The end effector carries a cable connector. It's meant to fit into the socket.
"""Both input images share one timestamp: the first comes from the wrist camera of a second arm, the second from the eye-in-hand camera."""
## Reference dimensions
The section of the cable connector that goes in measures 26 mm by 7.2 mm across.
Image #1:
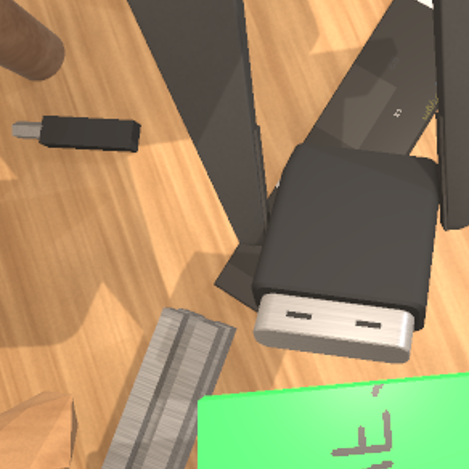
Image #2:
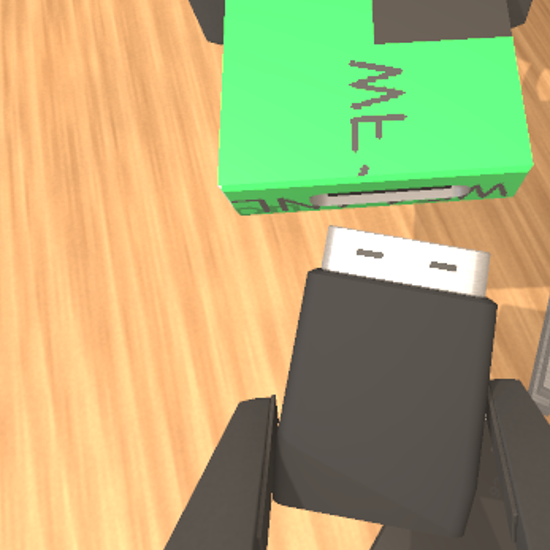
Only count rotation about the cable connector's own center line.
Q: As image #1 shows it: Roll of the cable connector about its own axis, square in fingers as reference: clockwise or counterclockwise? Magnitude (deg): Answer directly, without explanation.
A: clockwise, 1°
